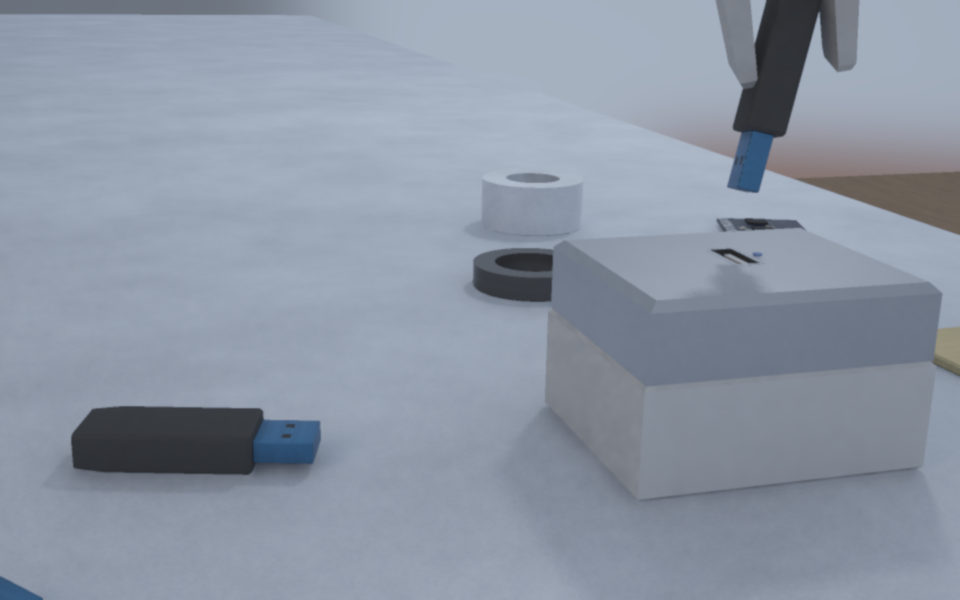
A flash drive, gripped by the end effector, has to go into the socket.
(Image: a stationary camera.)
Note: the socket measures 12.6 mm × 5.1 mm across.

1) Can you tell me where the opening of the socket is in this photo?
[734, 256]
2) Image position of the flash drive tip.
[742, 190]
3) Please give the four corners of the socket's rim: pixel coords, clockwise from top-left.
[709, 249], [731, 248], [760, 263], [737, 264]
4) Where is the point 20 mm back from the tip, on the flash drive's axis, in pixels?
[767, 94]
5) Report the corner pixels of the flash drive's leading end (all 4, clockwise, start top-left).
[726, 187], [737, 187], [758, 193], [746, 192]
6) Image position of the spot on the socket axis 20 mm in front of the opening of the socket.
[742, 161]
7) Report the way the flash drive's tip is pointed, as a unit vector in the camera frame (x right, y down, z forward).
[-0.24, 0.97, 0.10]
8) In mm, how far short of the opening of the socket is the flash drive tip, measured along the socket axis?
13.9 mm
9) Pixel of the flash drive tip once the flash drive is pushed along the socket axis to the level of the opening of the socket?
[736, 255]
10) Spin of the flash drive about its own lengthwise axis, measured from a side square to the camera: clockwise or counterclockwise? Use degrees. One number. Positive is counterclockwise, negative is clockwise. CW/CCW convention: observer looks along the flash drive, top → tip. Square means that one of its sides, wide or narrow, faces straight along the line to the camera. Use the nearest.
11
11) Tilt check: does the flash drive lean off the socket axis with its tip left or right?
left
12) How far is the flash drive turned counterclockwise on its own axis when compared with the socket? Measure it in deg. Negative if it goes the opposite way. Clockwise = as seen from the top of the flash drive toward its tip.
-19
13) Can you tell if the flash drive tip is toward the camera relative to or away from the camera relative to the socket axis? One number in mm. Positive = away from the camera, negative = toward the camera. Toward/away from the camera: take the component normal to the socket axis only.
0.6
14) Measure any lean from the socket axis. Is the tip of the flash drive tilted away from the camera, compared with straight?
No
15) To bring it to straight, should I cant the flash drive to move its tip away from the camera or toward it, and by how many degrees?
Tip away from the camera, 13°
